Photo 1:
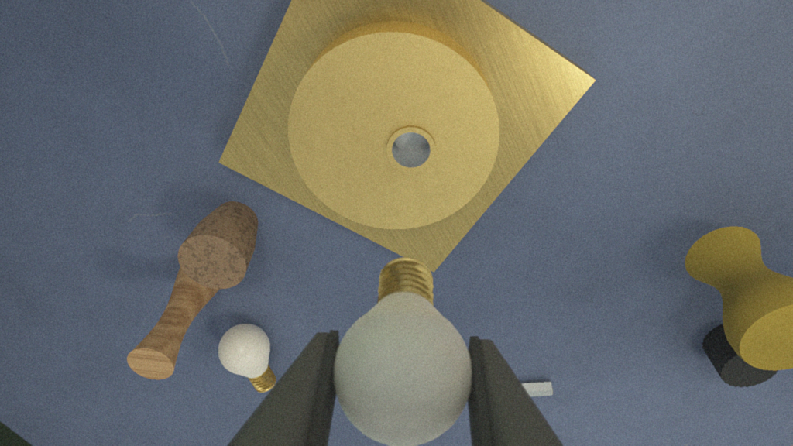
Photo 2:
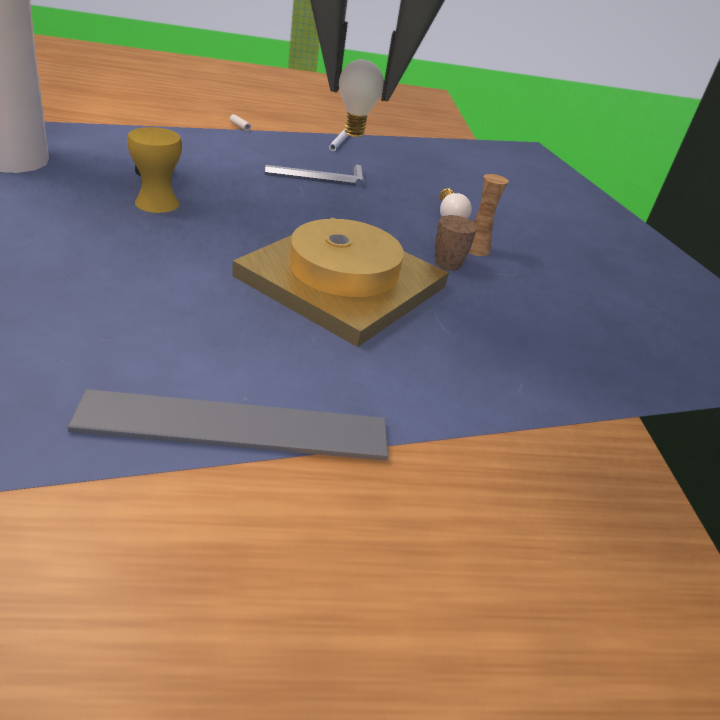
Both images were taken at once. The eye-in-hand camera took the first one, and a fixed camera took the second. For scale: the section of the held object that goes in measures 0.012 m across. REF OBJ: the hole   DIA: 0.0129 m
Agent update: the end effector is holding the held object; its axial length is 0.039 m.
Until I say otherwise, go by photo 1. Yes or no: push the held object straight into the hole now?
Yes. It's lined up and straight, so push it straight in.
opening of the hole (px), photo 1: (411, 150)
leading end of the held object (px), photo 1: (406, 277)
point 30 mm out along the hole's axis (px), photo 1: (409, 195)
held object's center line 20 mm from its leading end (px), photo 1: (403, 344)
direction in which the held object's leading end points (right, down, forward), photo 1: [0.04, -0.55, 0.84]
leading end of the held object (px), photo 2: (354, 133)
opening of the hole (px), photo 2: (339, 239)
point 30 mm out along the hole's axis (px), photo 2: (345, 194)
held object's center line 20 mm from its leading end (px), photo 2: (359, 97)
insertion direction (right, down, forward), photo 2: [-0.14, 0.79, 0.60]
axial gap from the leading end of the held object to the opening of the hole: 66 mm
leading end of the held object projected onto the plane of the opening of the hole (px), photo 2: (339, 239)
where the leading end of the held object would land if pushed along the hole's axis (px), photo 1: (411, 150)
